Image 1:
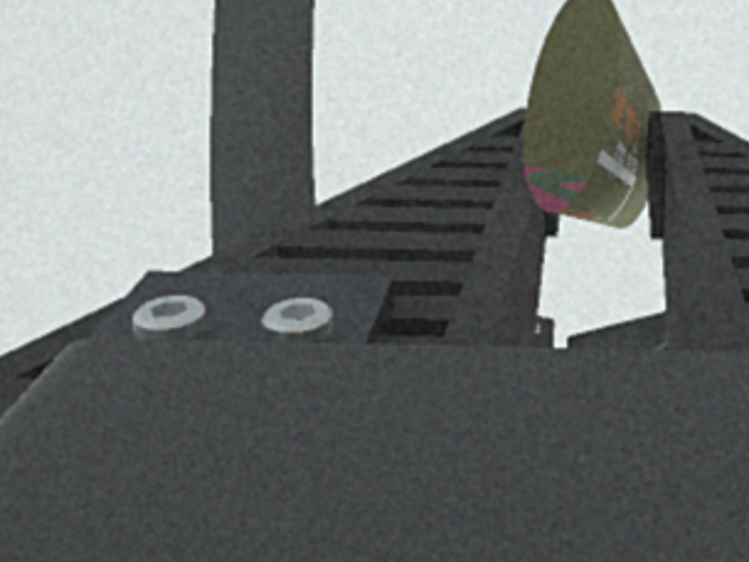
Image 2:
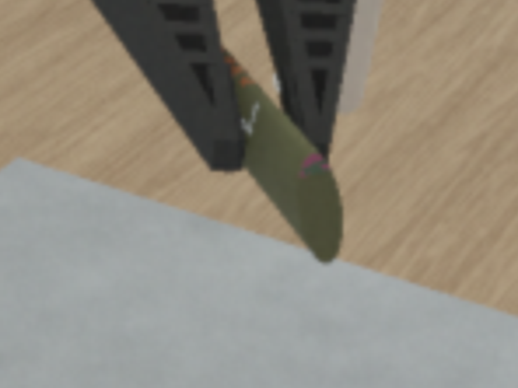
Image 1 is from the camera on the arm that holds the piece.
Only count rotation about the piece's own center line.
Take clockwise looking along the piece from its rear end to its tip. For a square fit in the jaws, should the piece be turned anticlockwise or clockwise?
anticlockwise
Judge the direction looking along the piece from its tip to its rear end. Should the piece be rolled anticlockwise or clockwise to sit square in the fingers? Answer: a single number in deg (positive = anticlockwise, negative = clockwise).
-10
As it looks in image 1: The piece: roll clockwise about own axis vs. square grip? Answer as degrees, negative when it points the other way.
10
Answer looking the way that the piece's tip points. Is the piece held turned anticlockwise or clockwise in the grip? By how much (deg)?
clockwise, 10°
